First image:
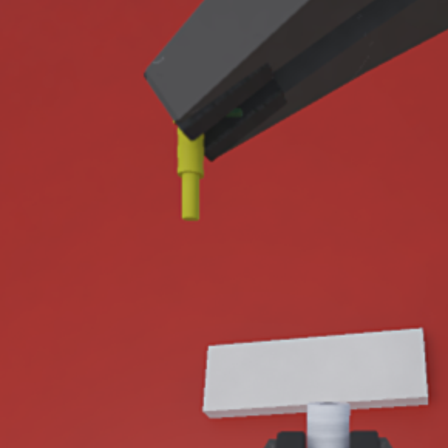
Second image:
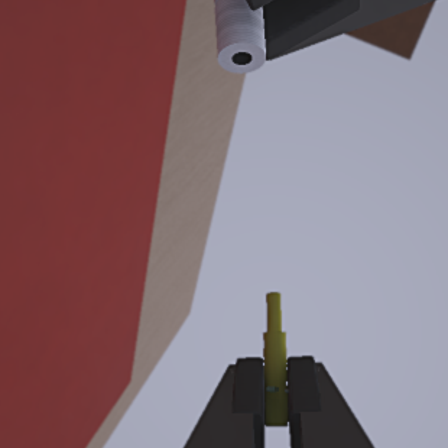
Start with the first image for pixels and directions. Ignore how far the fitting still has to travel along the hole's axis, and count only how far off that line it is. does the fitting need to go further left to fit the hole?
no
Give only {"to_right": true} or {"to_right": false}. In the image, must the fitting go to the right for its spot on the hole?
{"to_right": true}
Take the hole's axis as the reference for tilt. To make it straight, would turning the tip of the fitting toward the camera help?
No
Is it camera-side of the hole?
No.
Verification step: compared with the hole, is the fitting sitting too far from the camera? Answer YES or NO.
YES
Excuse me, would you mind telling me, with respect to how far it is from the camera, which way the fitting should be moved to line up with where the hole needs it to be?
Nearer the camera
